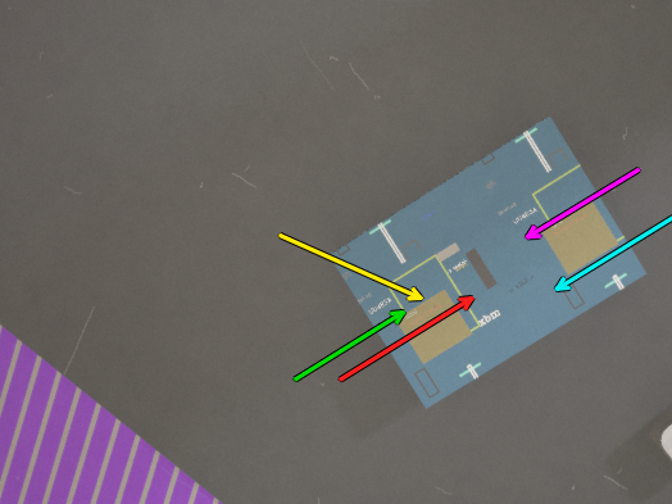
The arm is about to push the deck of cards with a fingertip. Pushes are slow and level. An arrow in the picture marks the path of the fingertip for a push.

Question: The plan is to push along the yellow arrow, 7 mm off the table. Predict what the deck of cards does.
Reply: It slides, and turns counterclockwise by about 30° (seen from above).
